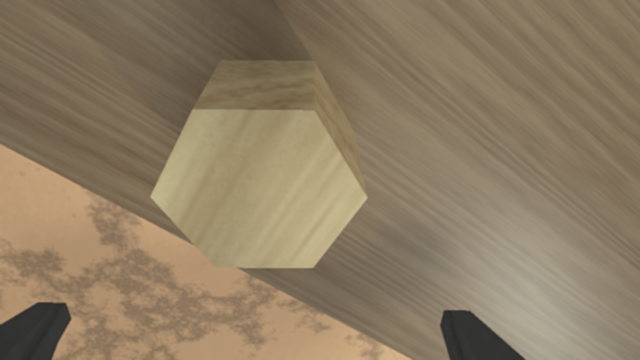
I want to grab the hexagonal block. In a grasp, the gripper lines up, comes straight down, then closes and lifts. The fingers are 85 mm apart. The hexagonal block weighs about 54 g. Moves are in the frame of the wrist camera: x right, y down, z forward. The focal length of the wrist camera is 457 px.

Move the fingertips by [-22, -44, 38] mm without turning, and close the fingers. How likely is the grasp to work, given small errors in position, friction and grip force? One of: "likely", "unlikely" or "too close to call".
unlikely
